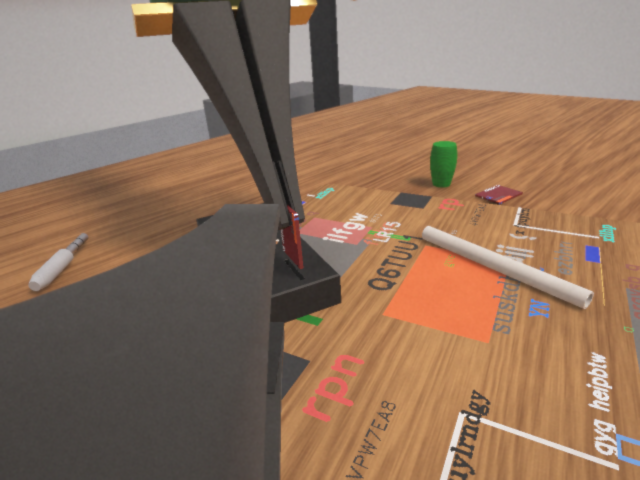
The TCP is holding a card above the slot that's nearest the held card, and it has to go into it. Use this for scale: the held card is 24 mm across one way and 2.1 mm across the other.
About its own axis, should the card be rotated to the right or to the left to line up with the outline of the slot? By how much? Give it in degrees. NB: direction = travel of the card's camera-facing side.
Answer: 0°
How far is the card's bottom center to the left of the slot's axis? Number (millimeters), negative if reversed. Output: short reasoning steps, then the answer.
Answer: Bottom at [293, 259], slot at [294, 269]
Gap along the axis ≈ 6.5 mm
Pushed straight in, it lands at [294, 269]
Its miss has a component of 0.0 px to the right
Scale that way ≈ 1.78 px/mm
Offset = 0.0 / 1.78 = 0.0 mm
Answer: 0.0
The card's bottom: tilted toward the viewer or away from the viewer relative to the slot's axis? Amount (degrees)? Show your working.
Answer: If it were straight, the card would be seen about 60° from end-on
It's seen about 60° from end-on
Its rear end leans 60 - 60 = 0°
Answer: 0°
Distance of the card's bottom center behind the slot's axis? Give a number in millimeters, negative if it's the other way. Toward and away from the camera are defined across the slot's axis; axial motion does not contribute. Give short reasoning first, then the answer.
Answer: Bottom at [293, 259], slot at [294, 269]
Gap along the axis ≈ 6.5 mm
Pushed straight in, it lands at [294, 269]
Its miss has a component of 0.1 px toward the viewer
Scale that way ≈ 0.93 px/mm
Offset = 0.1 / 0.93 = 0.1 mm
Answer: -0.1
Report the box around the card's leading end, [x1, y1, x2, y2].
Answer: [283, 249, 303, 269]
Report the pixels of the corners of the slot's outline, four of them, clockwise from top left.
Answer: [283, 260], [287, 259], [304, 278], [300, 280]
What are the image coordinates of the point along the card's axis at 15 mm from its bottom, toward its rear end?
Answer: [290, 235]
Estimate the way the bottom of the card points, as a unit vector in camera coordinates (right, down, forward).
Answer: [0.07, 0.88, 0.47]
